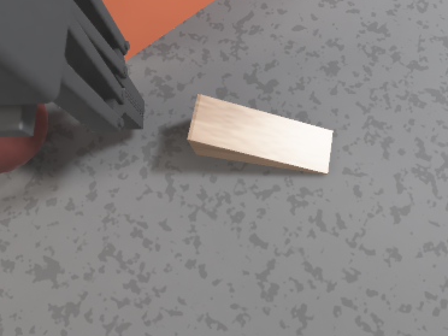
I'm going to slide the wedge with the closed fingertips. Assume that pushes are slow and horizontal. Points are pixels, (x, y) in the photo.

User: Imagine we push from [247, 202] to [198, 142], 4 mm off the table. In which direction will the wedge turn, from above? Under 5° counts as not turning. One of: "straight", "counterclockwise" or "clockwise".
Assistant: clockwise
